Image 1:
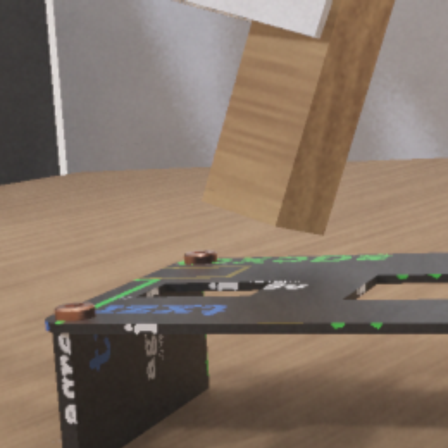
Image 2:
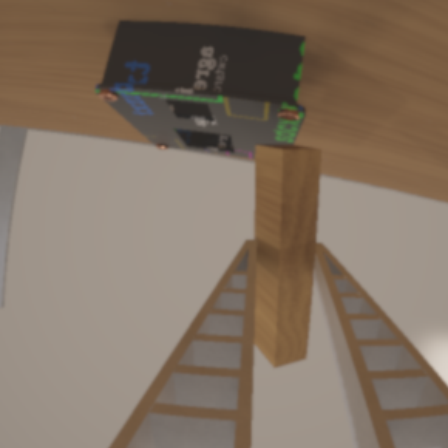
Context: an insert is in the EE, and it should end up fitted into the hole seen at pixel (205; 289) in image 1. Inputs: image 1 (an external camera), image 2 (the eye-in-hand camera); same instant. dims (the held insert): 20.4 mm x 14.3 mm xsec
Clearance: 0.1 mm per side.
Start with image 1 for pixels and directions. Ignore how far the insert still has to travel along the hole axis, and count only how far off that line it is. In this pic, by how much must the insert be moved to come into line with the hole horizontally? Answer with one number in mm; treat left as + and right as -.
+11.0 mm
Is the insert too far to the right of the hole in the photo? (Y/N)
Y
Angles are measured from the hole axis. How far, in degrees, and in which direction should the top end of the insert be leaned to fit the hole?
19° to the left
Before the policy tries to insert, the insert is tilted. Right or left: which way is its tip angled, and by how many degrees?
Left, 19 degrees
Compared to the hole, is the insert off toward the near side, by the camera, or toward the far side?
Toward the far side, 33.1 mm.
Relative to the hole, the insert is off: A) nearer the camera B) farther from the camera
B
